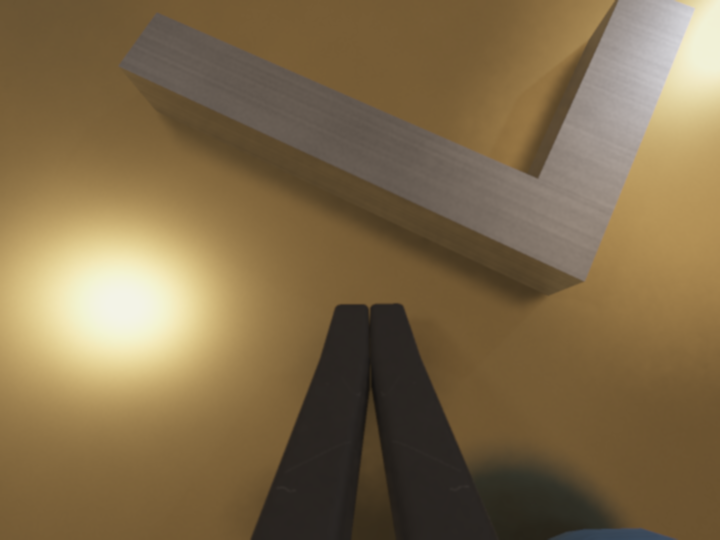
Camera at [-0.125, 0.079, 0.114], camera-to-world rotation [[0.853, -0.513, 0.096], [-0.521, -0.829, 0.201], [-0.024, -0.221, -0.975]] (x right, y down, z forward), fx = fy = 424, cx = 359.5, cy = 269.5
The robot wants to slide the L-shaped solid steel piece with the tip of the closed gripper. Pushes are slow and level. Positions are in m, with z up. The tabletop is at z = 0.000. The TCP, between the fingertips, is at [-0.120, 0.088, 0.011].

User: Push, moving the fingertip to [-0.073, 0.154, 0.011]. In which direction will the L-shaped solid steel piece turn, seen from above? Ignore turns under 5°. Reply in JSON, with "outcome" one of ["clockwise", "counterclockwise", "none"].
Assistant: {"outcome": "clockwise"}

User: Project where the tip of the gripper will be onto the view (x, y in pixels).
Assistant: [385, 36]

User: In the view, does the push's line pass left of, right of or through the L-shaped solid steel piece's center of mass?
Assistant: Left of it
